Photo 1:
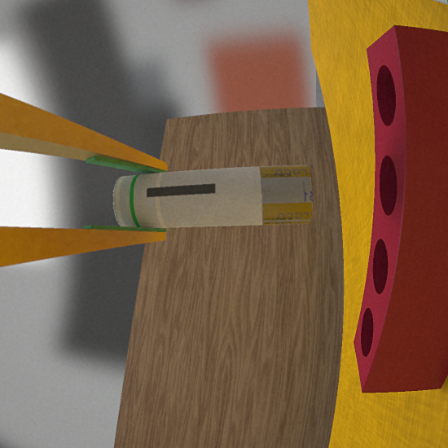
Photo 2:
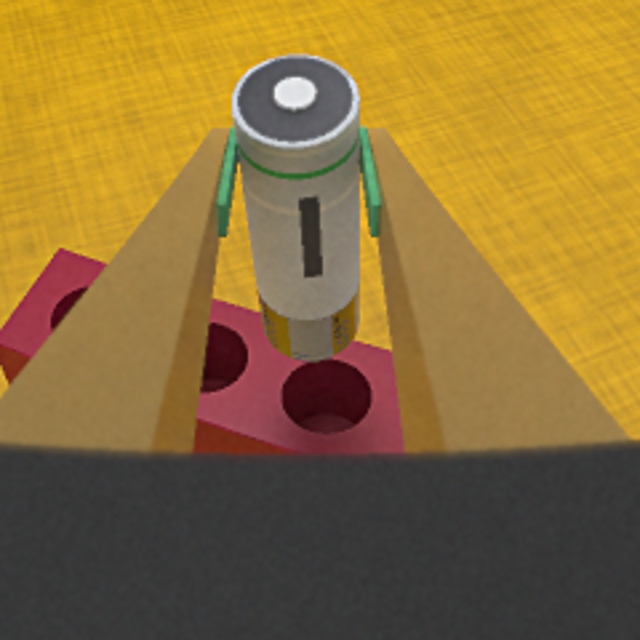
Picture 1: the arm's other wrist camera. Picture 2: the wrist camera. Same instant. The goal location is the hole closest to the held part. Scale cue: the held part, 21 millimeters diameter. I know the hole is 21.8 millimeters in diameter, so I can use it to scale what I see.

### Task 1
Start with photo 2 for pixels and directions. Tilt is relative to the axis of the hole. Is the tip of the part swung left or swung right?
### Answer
It's swung right.

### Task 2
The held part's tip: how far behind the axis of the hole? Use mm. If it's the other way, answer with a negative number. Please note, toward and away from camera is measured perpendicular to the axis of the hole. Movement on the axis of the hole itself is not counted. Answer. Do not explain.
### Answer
-0.3

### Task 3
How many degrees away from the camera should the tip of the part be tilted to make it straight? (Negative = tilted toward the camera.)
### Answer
-6.1°

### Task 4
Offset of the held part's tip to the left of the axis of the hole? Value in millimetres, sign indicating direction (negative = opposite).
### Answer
3.5

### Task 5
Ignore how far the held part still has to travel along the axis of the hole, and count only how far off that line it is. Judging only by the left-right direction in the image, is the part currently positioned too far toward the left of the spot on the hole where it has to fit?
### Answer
Yes
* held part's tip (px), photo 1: (307, 194)
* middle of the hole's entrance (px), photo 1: (387, 185)
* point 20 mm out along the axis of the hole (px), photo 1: (336, 184)
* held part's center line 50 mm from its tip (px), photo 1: (172, 199)
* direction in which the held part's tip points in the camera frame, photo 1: [0.96, -0.02, -0.28]
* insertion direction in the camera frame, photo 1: [0.92, 0.01, -0.38]
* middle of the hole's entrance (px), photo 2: (326, 395)
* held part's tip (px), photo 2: (310, 319)
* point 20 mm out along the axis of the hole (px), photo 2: (327, 347)
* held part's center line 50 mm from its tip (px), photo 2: (300, 174)
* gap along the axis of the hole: 31.0 mm
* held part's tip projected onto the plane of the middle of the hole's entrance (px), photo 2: (311, 396)
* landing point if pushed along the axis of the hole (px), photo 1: (388, 195)

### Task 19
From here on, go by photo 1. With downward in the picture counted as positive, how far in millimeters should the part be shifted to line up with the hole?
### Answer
-3.4 mm

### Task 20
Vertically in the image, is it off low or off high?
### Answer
Low

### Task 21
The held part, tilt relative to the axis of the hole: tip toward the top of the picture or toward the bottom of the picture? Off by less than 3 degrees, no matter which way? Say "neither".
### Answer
neither

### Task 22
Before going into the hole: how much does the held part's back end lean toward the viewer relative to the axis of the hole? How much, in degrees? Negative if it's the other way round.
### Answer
6.3

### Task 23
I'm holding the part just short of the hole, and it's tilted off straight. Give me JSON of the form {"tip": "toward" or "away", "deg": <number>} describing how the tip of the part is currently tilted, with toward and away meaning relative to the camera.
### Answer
{"tip": "away", "deg": 6.3}
